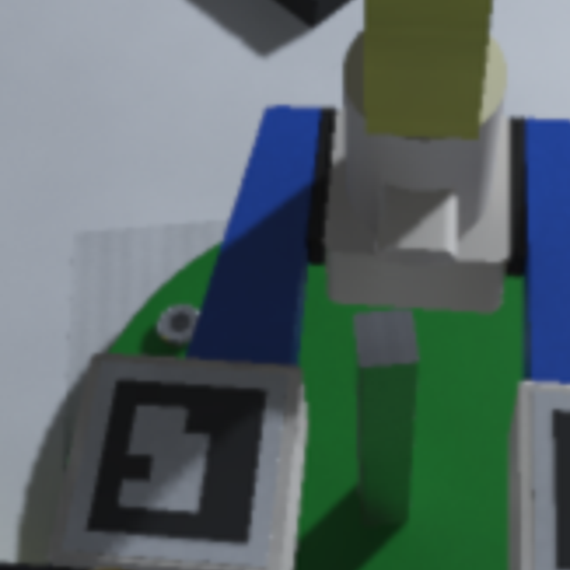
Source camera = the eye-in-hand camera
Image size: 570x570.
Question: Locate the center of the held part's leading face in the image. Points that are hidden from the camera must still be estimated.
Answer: (416, 235)
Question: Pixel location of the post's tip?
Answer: (385, 337)
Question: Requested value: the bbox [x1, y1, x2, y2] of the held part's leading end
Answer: [326, 162, 501, 315]
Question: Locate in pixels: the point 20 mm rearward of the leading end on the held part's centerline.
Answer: (422, 107)
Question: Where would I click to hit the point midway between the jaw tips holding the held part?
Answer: (422, 123)
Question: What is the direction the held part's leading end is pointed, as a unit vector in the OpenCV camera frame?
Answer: [0.04, 0.62, 0.78]
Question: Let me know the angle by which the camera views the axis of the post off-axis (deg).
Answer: 27
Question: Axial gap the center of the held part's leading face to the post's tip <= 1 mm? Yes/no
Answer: no
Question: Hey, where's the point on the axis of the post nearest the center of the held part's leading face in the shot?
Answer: (387, 238)
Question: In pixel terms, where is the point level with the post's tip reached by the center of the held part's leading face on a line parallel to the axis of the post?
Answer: (411, 334)
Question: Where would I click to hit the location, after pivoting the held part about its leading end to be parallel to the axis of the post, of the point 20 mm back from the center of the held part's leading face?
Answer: (422, 107)
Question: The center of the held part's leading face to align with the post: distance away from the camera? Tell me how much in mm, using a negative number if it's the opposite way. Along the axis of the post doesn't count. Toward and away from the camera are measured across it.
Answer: -0.5
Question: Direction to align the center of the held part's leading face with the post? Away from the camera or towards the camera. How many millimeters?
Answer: 0.5 mm towards
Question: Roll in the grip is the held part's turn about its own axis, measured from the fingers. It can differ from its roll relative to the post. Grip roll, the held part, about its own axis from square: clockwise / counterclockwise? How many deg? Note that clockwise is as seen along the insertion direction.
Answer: 0°
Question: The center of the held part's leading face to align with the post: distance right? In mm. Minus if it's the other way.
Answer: -2.8
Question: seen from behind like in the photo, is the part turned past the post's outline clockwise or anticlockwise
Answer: clockwise
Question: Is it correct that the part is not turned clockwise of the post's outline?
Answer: No
